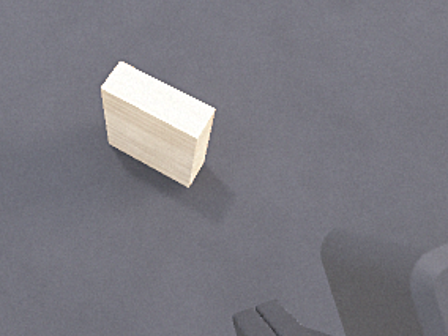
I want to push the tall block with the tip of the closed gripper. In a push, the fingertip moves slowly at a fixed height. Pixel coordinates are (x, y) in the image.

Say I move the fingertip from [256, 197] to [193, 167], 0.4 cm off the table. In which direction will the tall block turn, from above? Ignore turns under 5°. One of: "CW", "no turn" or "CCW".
no turn
